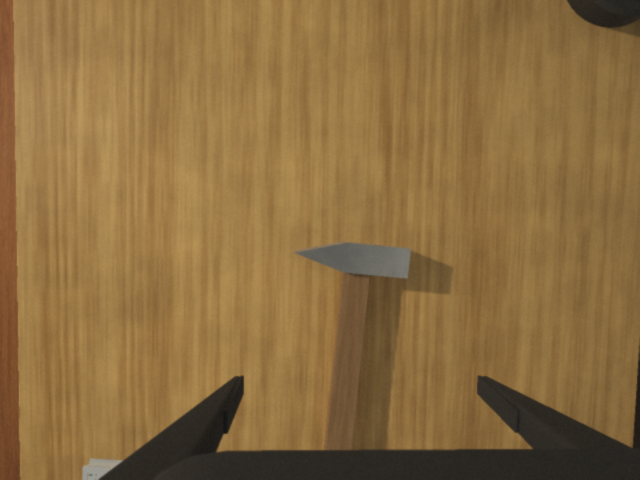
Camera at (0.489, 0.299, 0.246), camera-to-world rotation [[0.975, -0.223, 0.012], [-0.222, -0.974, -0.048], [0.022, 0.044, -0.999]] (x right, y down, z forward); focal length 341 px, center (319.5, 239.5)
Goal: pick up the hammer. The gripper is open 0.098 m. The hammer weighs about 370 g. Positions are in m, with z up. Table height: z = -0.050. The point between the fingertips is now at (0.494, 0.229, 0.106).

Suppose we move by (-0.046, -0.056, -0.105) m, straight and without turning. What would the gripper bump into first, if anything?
Nothing
